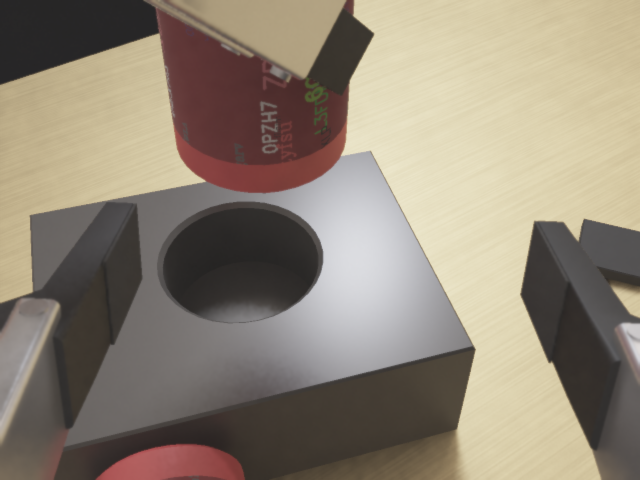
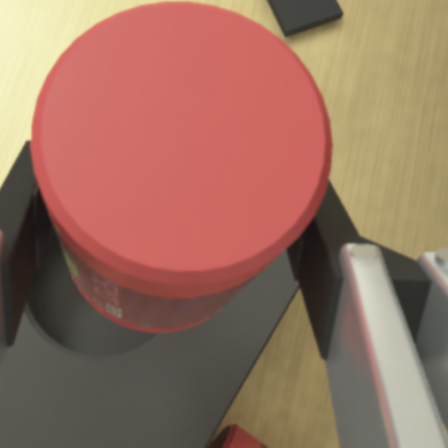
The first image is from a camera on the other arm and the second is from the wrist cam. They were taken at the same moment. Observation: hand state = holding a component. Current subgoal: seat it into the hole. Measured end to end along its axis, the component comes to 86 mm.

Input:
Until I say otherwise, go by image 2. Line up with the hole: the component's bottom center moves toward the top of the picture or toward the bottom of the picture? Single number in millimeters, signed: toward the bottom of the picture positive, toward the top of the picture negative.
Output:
-2

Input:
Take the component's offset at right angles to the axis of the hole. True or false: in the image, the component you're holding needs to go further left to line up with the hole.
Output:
True

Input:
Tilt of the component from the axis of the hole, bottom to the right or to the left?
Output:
Left

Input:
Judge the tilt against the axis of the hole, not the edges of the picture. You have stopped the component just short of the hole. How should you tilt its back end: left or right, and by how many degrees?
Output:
Left, 2°

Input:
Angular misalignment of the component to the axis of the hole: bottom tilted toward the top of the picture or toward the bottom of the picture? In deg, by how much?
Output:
0 degrees
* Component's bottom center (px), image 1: (261, 139)
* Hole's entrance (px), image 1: (240, 257)
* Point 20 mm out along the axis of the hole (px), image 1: (236, 222)
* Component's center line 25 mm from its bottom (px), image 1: (258, 74)
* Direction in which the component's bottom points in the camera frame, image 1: [-0.02, 0.69, 0.73]
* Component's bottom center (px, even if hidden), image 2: (157, 238)
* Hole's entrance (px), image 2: (103, 273)
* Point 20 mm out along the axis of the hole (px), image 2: (100, 263)
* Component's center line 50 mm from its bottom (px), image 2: (169, 189)
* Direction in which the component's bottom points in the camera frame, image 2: [-0.05, 0.31, 0.95]
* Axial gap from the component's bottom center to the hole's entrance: 72 mm
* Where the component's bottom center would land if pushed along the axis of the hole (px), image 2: (153, 279)
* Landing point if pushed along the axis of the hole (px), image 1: (272, 285)

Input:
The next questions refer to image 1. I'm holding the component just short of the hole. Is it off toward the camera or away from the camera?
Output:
It's off toward the camera.

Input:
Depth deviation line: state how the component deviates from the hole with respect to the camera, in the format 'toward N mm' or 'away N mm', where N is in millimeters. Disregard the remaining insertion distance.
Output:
toward 16 mm

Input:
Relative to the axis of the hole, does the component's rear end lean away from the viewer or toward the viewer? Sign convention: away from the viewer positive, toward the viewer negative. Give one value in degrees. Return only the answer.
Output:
-1
